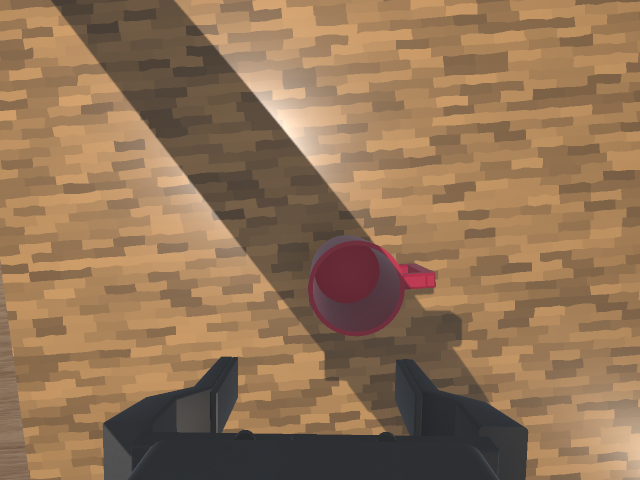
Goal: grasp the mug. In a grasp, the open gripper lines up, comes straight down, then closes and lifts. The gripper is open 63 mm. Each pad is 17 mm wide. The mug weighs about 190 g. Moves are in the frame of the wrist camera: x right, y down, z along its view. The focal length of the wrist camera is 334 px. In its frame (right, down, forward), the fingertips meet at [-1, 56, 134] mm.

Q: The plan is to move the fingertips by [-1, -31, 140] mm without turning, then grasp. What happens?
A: It's held firmly, and lifts cleanly.

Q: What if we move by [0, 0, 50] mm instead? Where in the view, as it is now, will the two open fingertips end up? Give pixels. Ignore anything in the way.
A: [260, 339] and [374, 341]

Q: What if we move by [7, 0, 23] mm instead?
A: [265, 357] and [399, 359]

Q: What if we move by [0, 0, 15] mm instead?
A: [246, 363] and [387, 365]

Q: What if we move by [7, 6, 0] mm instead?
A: [254, 392] and [411, 395]

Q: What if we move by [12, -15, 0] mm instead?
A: [267, 338] and [424, 341]

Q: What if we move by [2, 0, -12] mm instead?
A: [236, 390] and [408, 393]

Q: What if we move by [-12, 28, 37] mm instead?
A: [232, 401] and [355, 403]
